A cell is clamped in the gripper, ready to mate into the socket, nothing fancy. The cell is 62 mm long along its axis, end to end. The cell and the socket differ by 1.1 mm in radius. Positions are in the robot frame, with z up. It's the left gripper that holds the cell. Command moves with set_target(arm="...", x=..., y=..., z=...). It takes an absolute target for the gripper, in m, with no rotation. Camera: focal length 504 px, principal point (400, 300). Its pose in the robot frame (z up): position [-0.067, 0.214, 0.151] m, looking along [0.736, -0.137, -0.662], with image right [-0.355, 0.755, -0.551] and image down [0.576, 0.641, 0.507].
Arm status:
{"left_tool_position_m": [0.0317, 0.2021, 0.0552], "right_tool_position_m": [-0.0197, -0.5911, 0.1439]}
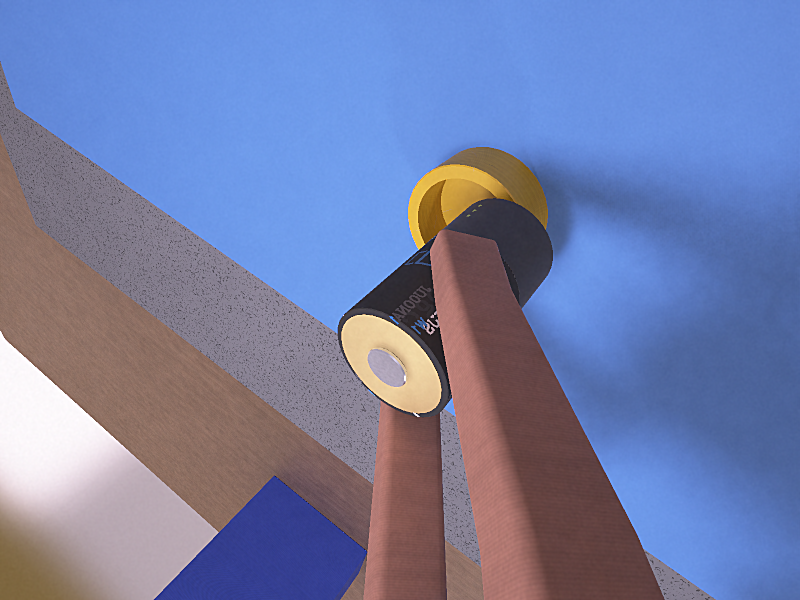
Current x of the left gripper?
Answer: 0.0317 m
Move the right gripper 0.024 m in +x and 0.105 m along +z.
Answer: set_target(arm="right", x=0.0043, y=-0.5911, z=0.2489)
